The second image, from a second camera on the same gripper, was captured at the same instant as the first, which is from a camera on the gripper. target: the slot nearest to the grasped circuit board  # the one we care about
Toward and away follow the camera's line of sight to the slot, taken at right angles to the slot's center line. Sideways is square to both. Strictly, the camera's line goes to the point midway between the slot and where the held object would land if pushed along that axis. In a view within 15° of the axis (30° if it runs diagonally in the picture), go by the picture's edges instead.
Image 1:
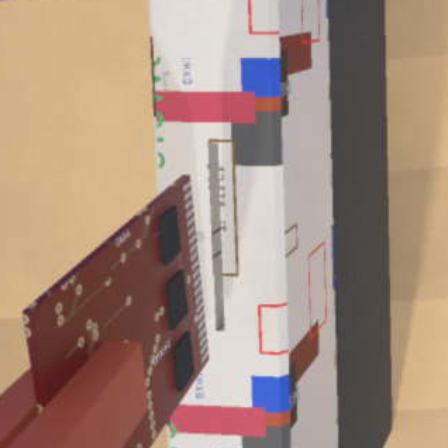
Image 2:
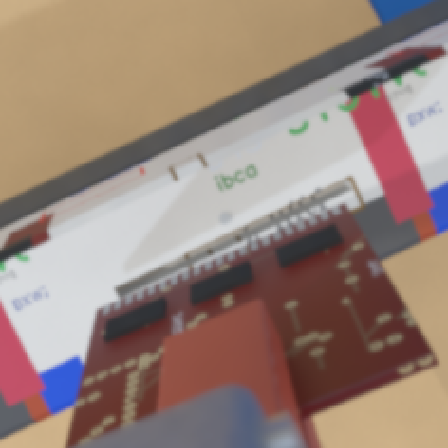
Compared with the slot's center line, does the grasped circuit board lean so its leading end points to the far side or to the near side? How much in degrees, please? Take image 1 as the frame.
0°
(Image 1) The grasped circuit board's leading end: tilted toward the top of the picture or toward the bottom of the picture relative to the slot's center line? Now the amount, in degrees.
9° up
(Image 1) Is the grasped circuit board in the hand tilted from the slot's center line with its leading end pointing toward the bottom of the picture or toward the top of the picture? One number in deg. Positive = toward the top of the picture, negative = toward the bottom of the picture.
9
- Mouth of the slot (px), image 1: [216, 237]
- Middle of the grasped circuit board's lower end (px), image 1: [196, 268]
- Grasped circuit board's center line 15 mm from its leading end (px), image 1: [166, 304]
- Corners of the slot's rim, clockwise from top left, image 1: [208, 142], [218, 142], [224, 331], [215, 330]
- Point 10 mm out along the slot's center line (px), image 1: [195, 252]
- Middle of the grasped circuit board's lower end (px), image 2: [220, 260]
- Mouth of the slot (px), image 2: [233, 238]
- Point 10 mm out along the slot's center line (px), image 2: [241, 249]
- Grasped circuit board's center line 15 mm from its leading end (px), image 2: [224, 294]
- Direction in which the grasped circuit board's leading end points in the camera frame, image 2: [0.00, -0.27, 0.96]
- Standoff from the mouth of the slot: 10 mm
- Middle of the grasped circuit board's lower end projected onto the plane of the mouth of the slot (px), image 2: [214, 248]
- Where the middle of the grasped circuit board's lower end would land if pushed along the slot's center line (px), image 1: [218, 253]
